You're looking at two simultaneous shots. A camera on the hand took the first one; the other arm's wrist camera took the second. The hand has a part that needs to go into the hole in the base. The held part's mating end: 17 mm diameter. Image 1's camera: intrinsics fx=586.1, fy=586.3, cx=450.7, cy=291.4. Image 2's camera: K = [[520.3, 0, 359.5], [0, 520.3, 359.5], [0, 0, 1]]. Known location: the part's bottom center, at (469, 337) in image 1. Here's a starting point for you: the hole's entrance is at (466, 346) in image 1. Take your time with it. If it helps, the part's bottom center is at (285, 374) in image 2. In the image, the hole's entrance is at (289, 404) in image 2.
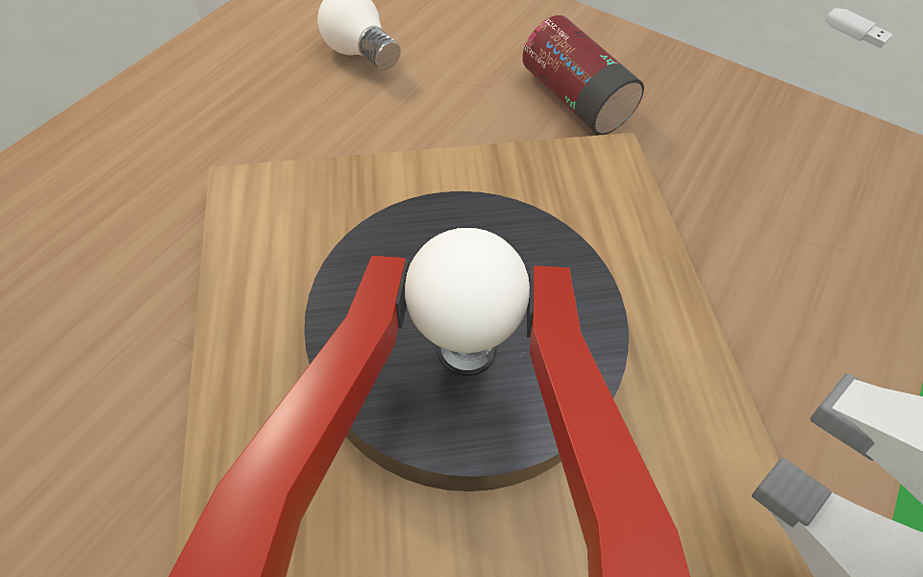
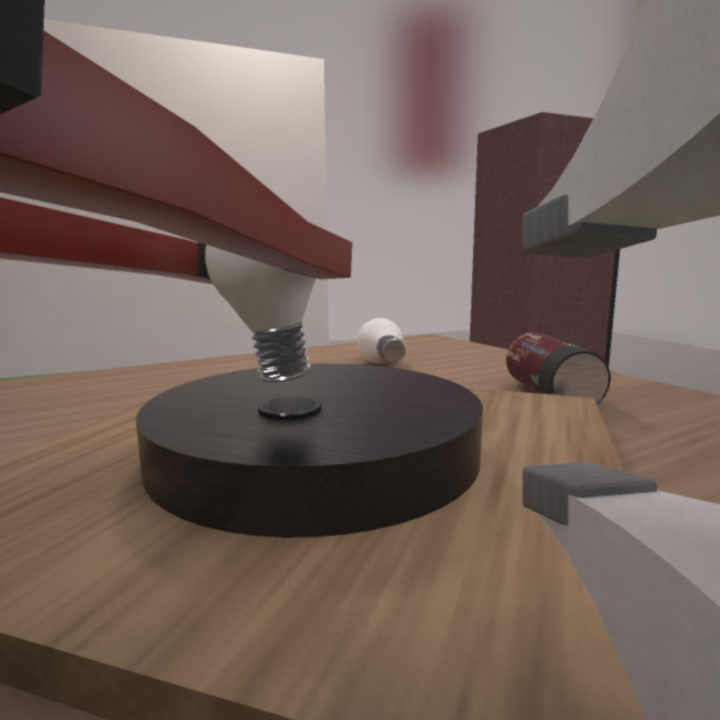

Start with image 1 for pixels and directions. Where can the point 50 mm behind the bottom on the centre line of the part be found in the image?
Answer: (465, 270)
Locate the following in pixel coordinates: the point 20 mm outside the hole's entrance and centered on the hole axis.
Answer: (470, 318)
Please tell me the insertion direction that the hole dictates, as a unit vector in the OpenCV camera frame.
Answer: [-0.04, 0.53, 0.85]
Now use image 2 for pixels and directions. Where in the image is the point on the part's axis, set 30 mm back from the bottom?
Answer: (268, 282)
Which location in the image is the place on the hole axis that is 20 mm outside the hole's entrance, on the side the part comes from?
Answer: (287, 345)
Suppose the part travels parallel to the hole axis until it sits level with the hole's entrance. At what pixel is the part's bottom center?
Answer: (286, 406)
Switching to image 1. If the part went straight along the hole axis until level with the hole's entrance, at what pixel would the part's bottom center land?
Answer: (467, 351)
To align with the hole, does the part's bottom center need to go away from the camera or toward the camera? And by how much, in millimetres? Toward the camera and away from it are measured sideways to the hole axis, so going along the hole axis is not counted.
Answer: Away, 2 mm
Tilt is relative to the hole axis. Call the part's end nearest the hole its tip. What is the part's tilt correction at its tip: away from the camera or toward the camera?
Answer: The tip needs 8° toward the camera.
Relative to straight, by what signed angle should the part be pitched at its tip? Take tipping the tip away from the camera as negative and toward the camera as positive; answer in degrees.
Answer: +8°
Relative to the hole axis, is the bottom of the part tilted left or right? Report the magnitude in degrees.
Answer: Right, 4°
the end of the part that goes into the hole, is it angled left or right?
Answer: right
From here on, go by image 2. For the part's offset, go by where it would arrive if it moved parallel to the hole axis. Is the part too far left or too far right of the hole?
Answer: left
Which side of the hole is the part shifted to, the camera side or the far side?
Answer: The camera side, 2 mm.
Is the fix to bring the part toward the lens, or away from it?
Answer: Away from the lens, 2 mm.
